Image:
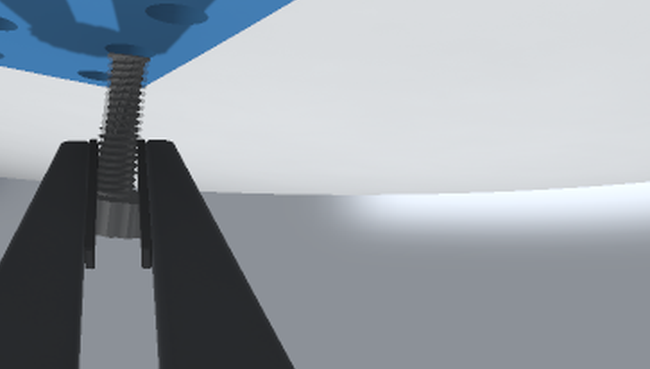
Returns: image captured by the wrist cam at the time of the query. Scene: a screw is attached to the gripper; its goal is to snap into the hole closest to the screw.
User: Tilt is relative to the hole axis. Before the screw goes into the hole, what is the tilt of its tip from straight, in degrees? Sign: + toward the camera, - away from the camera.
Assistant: +11°
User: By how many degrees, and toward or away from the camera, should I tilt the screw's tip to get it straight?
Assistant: 11 degrees, away from the camera.
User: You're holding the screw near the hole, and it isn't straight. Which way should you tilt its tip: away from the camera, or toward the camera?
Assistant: away
